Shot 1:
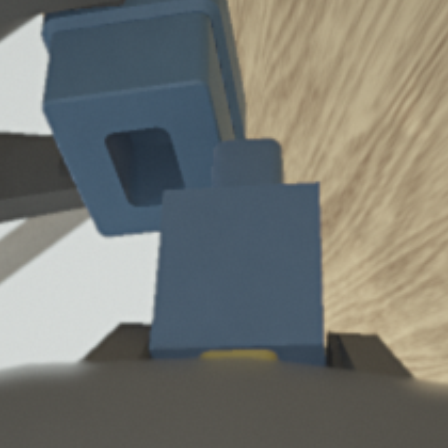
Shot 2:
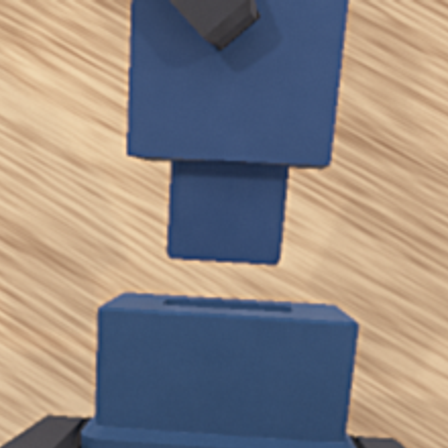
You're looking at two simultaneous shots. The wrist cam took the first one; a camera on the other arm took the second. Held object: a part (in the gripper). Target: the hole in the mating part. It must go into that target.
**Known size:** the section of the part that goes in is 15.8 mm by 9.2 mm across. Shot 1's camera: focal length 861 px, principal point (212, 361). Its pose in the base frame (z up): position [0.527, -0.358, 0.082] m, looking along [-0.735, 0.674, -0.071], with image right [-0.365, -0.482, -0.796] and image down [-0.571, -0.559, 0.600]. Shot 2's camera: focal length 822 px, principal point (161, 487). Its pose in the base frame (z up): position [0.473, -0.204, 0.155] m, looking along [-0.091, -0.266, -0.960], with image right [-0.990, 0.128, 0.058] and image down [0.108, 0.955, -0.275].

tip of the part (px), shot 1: (251, 177)
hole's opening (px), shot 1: (147, 169)
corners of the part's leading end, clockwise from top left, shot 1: (214, 141), (279, 136), (286, 210), (227, 213)
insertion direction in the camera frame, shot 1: [0.00, -0.87, 0.50]
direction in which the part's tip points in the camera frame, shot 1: [0.04, -0.87, 0.49]
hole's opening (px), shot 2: (228, 305)
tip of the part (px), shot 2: (223, 260)
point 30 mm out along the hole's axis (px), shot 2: (247, 36)
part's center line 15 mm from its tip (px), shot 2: (232, 145)
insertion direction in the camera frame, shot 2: [-0.05, 0.95, 0.30]
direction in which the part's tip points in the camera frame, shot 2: [-0.05, 0.94, 0.34]
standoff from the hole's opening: 4.9 mm
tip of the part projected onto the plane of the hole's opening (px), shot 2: (221, 295)
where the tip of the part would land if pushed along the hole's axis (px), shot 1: (251, 151)

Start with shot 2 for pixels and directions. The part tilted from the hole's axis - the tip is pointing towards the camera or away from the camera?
away

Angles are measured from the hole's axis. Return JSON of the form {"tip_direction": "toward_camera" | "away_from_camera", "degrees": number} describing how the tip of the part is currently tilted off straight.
{"tip_direction": "away_from_camera", "degrees": 2}

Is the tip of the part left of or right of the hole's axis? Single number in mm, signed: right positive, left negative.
-1.0

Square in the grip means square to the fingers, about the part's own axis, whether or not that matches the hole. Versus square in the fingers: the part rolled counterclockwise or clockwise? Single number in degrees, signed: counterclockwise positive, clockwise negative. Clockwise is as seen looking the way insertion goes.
7

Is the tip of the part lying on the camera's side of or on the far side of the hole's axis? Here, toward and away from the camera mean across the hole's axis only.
far side

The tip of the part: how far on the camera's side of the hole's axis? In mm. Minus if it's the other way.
-15.4
